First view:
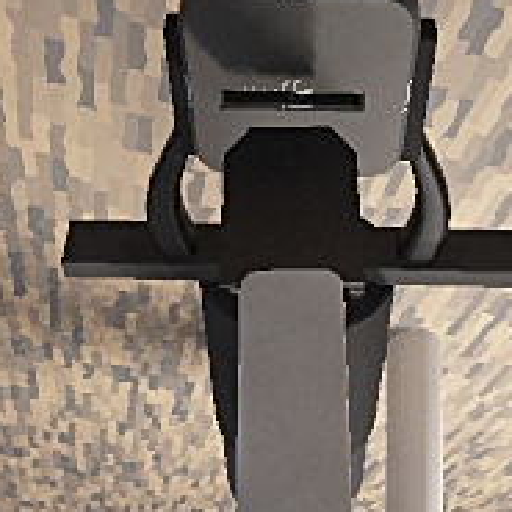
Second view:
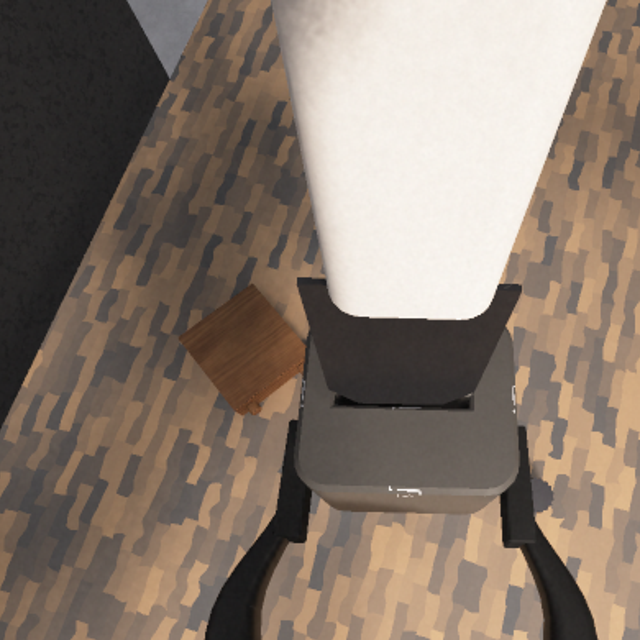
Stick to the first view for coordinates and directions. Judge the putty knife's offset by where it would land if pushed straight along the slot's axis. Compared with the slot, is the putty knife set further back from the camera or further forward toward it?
Further back
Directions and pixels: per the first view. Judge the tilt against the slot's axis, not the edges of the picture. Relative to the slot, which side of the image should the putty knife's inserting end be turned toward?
Right
